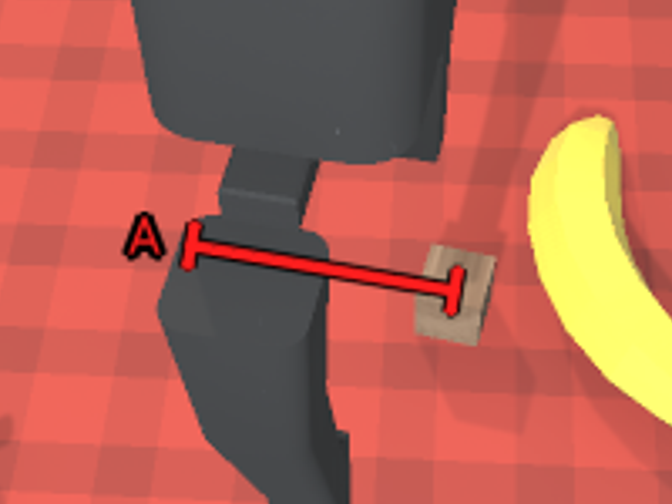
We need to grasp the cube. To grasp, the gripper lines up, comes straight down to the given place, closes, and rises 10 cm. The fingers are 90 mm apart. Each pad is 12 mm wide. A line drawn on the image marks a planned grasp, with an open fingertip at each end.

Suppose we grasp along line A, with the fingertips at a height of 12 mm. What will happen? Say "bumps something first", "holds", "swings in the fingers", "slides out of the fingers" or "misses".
bumps something first
